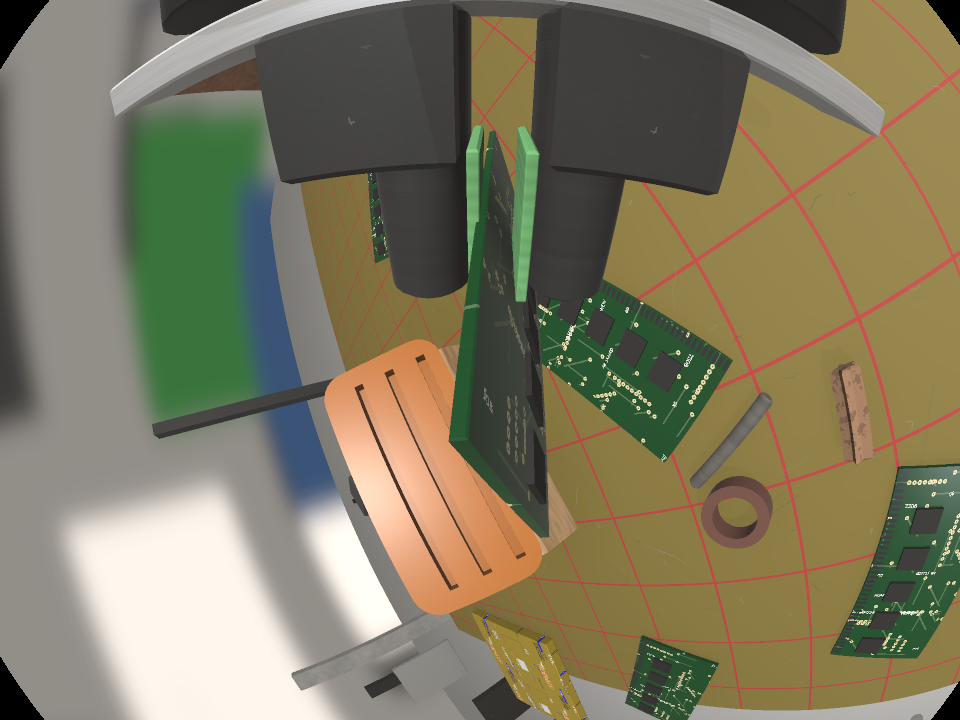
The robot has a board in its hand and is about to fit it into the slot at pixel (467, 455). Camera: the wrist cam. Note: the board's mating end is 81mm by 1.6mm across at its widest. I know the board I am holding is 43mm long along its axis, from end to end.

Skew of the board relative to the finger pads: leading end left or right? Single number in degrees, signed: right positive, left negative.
17.5
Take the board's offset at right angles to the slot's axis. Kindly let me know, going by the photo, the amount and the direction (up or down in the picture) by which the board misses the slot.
Up, 18.7 mm
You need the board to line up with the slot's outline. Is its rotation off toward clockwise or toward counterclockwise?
It's off toward clockwise.
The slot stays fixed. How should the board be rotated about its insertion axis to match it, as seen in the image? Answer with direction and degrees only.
counterclockwise 26.8 degrees
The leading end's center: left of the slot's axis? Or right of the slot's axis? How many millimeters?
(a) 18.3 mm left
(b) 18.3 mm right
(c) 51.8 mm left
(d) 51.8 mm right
b
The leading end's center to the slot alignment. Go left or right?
Left
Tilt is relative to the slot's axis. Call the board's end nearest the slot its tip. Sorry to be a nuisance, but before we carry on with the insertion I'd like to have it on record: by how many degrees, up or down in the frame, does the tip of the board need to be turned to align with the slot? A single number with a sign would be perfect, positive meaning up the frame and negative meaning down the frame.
+19.1°
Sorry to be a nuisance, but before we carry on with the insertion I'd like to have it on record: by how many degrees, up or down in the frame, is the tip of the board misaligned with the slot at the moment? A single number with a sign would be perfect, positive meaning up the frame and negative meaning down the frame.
-19.1°
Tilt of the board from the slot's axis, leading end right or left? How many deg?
17.7° right
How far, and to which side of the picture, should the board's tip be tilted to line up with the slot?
17.7° to the left
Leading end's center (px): [538, 360]
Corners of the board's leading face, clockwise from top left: [528, 263], [533, 262], [549, 527], [540, 528]
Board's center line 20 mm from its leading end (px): [519, 298]
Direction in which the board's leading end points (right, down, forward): [0.29, 0.60, 0.75]
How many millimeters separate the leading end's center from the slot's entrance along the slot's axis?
Unclear from nearly end-on: roughly 40 to 54 mm. A side view would settle it.
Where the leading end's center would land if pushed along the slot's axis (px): [518, 403]
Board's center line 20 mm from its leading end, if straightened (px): [554, 324]
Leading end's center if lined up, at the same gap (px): [458, 440]
